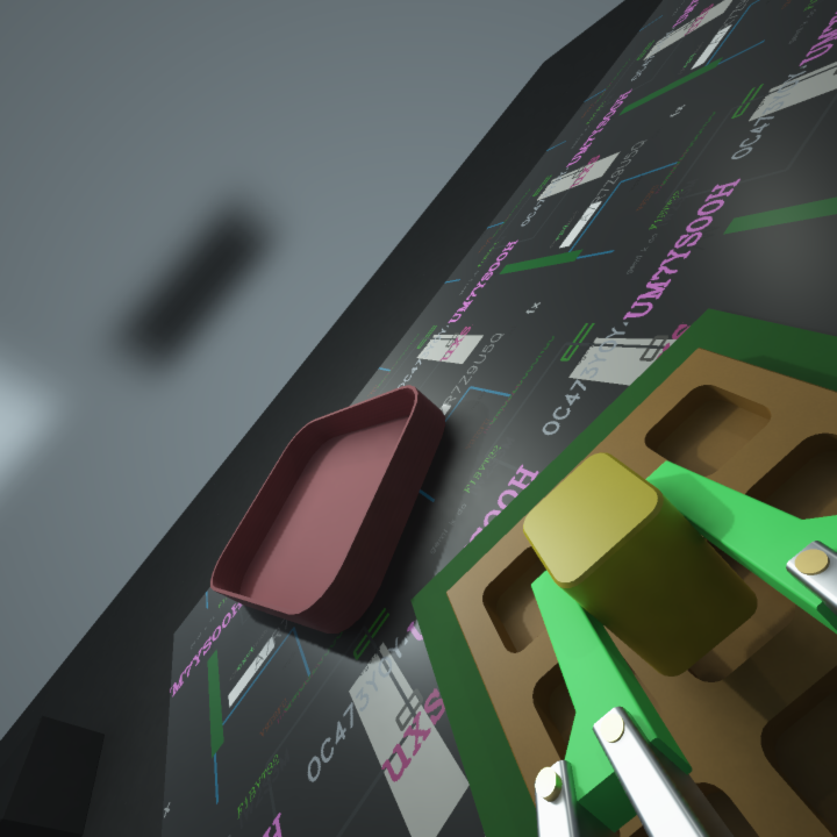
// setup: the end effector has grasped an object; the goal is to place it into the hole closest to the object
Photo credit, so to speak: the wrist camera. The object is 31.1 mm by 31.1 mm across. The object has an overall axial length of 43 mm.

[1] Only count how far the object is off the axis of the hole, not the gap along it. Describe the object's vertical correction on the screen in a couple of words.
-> Move it up
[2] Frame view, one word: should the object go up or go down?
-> up
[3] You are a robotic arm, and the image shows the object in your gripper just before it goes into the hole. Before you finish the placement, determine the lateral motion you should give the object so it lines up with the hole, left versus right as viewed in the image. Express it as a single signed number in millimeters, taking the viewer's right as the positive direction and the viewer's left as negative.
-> +5 mm
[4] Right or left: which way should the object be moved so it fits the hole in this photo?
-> right
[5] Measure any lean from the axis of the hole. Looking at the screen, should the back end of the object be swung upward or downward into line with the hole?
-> downward
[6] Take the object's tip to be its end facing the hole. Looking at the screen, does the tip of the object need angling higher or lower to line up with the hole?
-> Higher
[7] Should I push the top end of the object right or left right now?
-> Right
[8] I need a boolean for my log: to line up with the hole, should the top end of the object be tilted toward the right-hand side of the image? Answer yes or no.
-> yes
